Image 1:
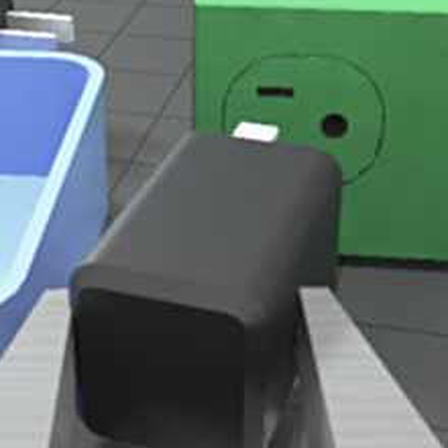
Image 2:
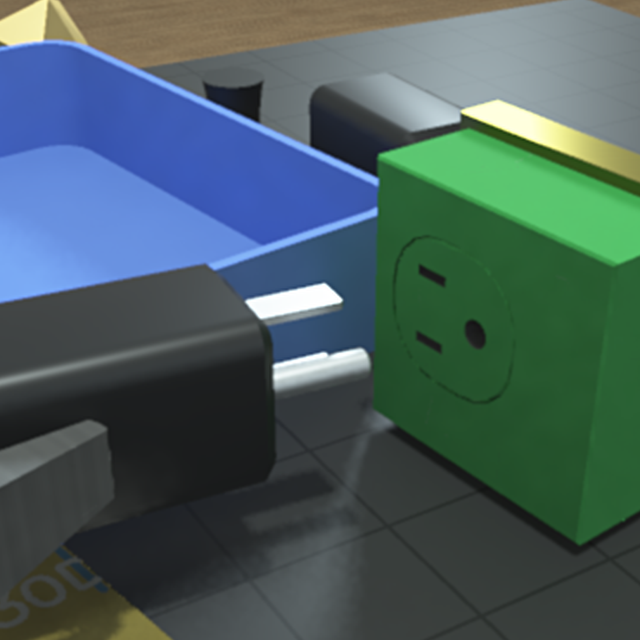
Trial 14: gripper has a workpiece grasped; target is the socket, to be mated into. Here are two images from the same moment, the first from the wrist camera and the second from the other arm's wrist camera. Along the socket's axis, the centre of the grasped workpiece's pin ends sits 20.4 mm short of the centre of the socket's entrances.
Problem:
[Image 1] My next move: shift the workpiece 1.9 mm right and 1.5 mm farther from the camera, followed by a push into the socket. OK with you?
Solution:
No. Tilt the workpiece's back end 13° right, pivoting on its tip. Then make that move, and push it straight in.
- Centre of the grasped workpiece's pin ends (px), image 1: [288, 167]
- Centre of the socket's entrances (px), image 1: [302, 124]
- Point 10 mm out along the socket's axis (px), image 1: [300, 148]
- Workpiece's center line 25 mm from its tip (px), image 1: [245, 237]
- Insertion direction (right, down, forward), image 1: [0.13, -0.51, 0.85]
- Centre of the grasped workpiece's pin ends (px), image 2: [349, 345]
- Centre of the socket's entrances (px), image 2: [450, 320]
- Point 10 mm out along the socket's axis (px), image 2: [405, 338]
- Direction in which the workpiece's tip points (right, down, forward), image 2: [0.89, -0.23, 0.40]
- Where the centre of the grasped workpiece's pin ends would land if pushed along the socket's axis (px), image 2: [443, 308]
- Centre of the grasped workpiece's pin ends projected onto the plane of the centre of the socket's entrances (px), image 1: [292, 116]
